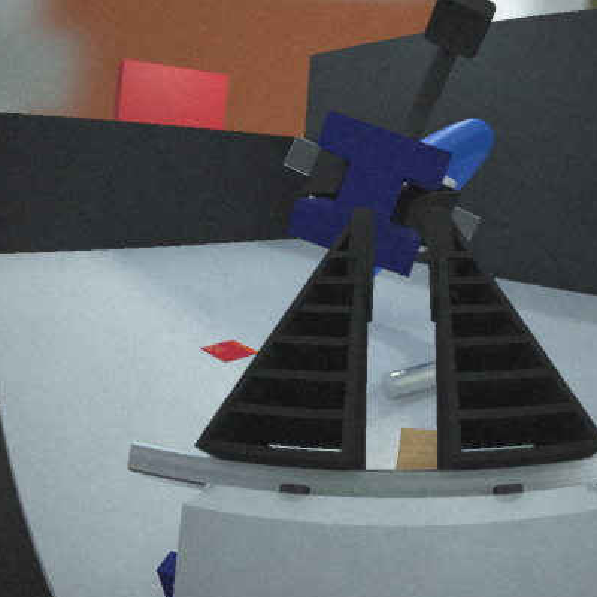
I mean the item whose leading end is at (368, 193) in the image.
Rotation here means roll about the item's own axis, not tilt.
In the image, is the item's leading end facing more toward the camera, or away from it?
toward
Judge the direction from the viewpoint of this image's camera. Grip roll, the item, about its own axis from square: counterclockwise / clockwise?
counterclockwise
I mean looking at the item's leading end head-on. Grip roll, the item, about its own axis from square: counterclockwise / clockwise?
counterclockwise
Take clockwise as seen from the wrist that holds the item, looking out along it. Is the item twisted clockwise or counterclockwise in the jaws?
clockwise
